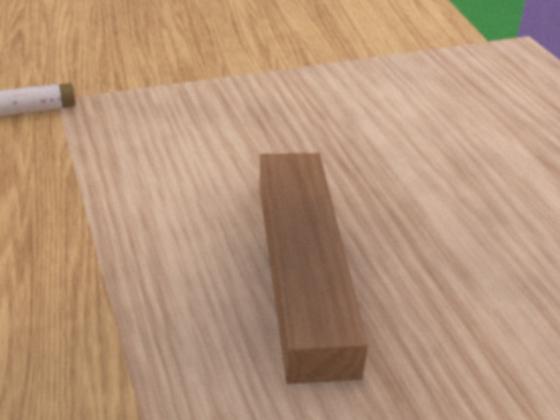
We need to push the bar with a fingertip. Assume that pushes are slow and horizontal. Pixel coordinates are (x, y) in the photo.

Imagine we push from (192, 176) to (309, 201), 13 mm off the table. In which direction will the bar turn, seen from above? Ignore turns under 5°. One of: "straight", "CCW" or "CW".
CW
